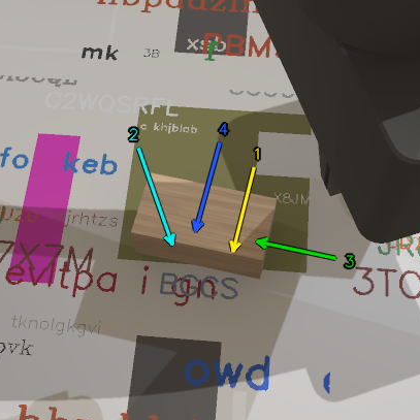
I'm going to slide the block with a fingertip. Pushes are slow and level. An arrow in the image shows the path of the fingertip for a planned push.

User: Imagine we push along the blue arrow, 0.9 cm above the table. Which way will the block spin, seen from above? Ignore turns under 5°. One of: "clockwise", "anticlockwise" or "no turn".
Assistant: anticlockwise
